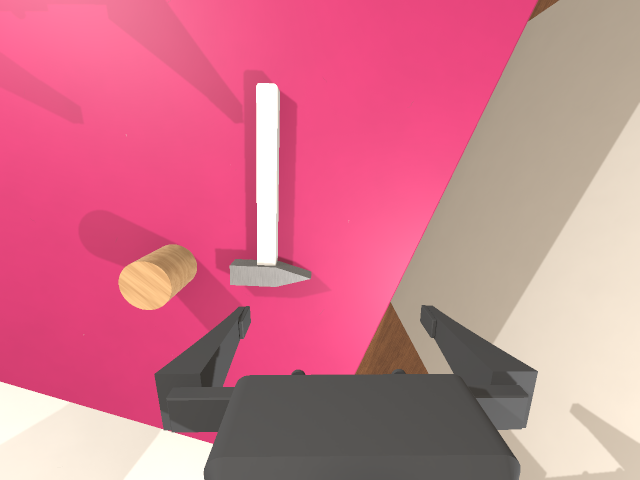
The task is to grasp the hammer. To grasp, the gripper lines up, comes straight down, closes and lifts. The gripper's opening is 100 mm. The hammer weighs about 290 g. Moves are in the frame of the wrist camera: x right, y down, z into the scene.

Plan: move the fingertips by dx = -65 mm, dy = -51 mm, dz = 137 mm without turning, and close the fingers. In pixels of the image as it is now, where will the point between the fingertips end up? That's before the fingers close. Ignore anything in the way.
(267, 232)

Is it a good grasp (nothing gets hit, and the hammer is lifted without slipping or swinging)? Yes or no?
Yes

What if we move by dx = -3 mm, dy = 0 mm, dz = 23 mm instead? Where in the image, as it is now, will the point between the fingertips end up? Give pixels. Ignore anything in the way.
(329, 304)

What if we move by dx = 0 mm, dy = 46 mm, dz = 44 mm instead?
(332, 360)
